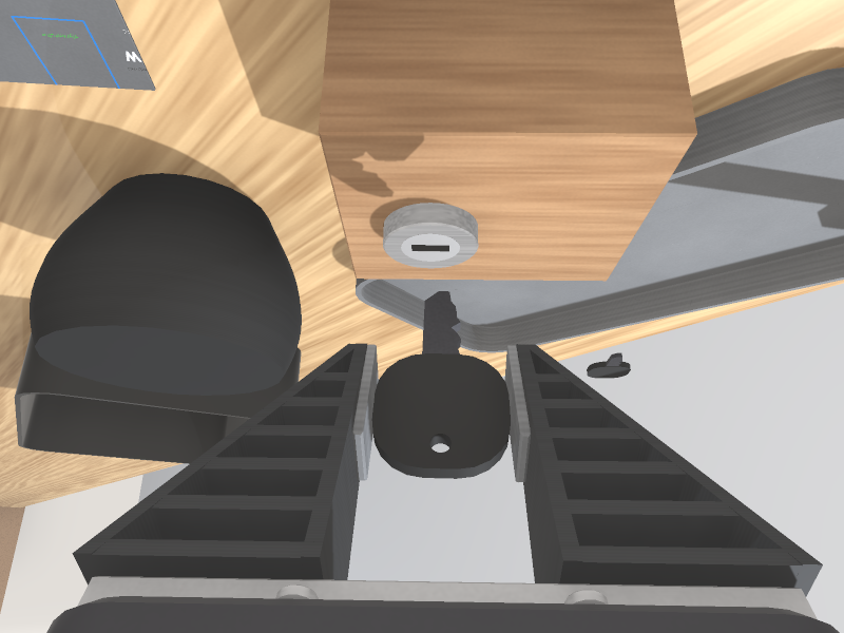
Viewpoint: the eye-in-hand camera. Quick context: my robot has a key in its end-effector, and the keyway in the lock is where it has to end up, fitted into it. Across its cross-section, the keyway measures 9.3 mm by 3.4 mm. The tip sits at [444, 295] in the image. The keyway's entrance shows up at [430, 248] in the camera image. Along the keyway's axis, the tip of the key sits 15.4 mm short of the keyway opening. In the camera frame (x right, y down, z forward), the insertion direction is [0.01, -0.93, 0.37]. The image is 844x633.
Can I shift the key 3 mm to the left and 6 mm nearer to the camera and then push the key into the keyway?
Not yet. That move goes the wrong way. Tilt the key's rear end 20° further from the camera, pivoting on its tip. Move the key 3 mm to the left and 6 mm further from the camera. Then push it straight in.
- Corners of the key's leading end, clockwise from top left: [438, 291], [449, 291], [449, 299], [438, 299]
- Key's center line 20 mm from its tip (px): [442, 364]
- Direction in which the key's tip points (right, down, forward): [0.04, -0.74, 0.67]
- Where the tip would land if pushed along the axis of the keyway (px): [444, 235]
